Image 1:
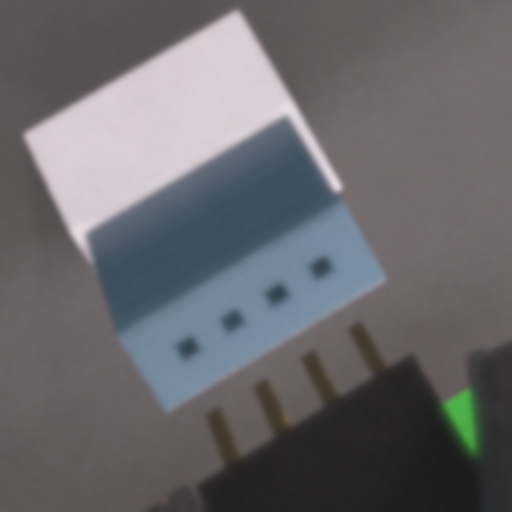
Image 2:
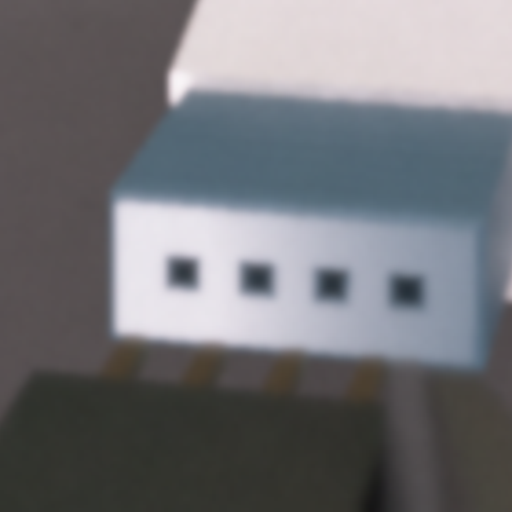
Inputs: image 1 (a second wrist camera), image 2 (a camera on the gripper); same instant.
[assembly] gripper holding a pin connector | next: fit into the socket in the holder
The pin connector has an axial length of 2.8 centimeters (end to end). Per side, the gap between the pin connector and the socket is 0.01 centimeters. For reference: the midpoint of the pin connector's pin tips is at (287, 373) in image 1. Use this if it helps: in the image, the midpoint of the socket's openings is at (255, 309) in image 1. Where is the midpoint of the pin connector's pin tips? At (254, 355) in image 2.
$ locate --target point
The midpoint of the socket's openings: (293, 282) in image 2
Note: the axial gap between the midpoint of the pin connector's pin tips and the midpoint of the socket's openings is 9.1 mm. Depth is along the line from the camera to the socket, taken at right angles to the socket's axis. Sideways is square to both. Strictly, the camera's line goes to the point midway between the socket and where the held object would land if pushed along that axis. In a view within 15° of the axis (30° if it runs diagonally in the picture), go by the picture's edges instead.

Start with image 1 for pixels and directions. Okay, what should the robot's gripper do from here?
It's lined up and straight, so slide it straight in.
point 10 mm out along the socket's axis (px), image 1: (288, 380)
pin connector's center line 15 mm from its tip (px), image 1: (346, 499)
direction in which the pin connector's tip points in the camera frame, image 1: [-0.27, -0.23, 0.94]
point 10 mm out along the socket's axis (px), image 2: (252, 365)
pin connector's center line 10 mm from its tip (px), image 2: (207, 449)
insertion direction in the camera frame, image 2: [0.22, -0.10, 0.97]
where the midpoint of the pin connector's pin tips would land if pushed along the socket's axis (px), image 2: (291, 281)
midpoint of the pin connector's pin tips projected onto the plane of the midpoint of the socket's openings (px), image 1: (256, 309)
